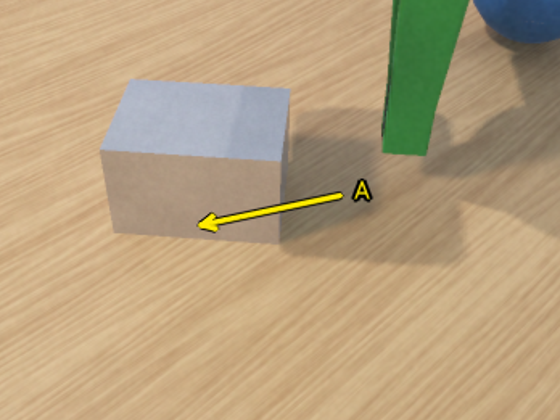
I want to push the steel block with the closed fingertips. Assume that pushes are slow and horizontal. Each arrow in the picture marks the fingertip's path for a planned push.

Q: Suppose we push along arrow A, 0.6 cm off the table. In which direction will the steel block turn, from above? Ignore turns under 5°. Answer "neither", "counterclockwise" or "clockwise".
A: clockwise
